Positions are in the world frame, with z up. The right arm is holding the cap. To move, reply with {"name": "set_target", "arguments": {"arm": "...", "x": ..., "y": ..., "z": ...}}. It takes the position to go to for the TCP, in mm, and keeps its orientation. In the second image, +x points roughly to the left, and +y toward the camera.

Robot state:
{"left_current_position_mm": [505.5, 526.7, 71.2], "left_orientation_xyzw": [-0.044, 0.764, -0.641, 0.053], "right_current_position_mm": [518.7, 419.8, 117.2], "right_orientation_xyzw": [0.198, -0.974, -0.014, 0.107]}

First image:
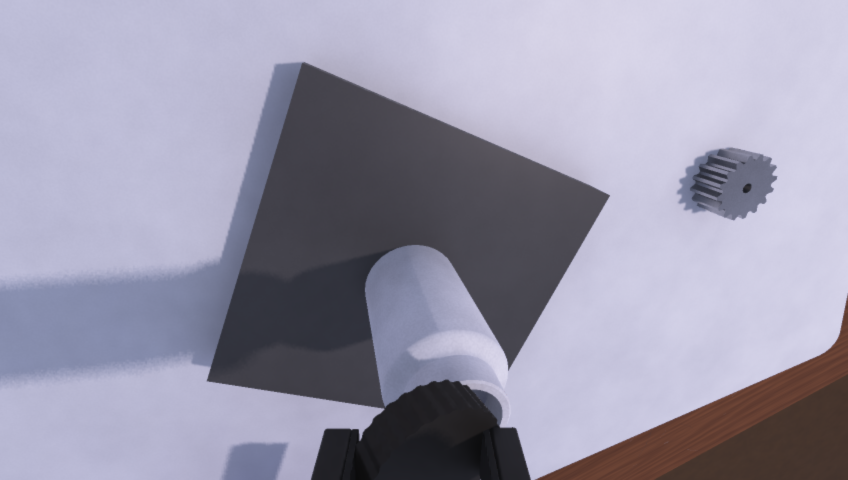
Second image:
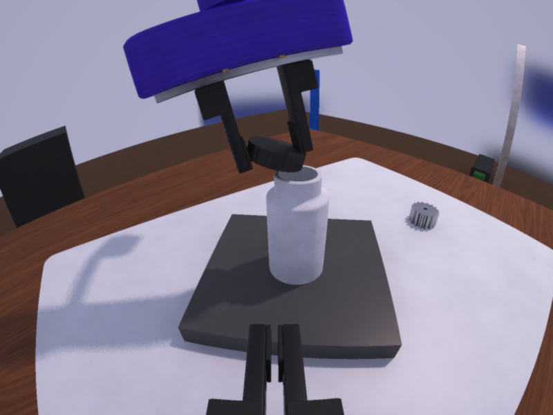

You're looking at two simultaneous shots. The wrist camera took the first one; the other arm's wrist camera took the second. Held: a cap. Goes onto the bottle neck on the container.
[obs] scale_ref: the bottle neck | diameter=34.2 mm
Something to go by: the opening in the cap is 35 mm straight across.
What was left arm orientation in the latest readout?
[-0.044, 0.764, -0.641, 0.053]
